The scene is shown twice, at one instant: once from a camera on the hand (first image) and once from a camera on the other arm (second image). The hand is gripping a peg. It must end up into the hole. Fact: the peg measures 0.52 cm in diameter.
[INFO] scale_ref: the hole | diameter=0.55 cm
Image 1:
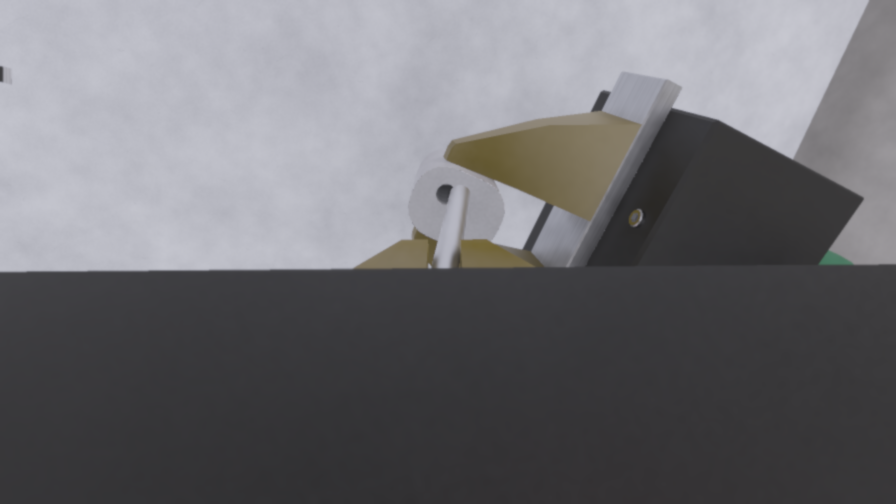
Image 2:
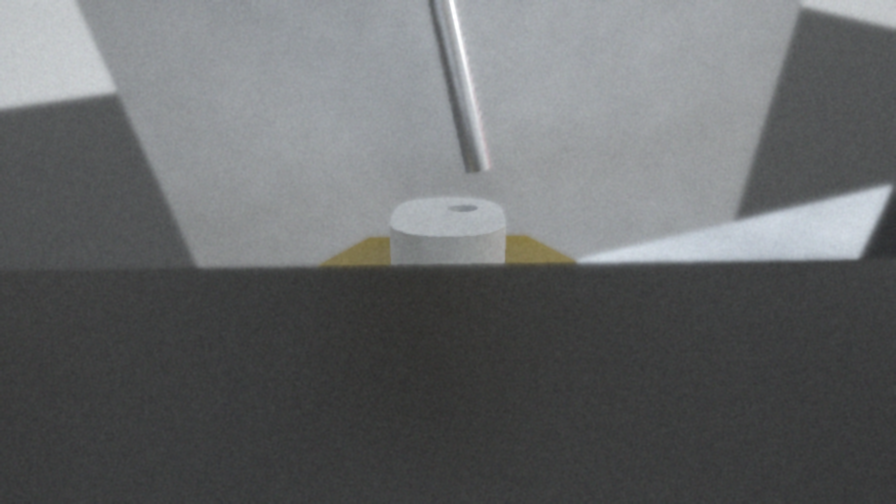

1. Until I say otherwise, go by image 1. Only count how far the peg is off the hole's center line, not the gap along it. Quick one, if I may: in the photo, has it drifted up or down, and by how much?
Up, 1.6 mm
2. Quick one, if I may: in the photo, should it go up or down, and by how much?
Down, 1.6 mm
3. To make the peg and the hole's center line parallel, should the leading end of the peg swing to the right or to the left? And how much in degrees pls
Left, 7°
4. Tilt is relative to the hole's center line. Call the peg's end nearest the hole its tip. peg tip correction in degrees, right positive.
-7
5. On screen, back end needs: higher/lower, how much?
Higher, 11°
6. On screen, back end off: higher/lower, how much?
Lower, 11°
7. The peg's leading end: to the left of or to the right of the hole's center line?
Right
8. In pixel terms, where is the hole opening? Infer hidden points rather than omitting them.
[446, 194]
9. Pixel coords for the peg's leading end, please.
[460, 194]
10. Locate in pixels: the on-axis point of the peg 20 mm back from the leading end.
[452, 232]
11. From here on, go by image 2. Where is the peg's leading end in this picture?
[479, 169]
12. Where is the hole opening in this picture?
[462, 207]
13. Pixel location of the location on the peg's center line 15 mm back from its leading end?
[459, 81]
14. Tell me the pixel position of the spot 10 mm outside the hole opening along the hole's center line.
[462, 153]
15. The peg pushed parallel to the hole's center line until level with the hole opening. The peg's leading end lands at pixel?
[478, 211]
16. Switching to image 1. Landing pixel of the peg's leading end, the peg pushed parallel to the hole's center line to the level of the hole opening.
[459, 188]
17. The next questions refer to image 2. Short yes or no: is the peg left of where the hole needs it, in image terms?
No
